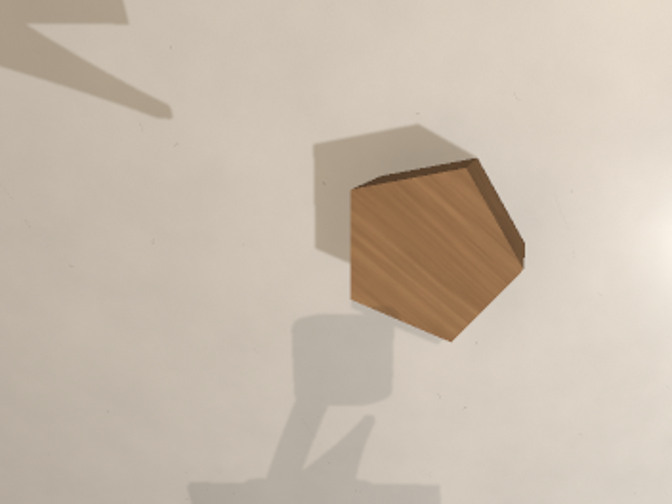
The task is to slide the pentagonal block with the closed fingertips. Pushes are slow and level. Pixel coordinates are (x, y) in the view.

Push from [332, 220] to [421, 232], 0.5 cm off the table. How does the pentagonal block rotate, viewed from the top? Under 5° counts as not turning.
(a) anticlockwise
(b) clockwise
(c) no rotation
c
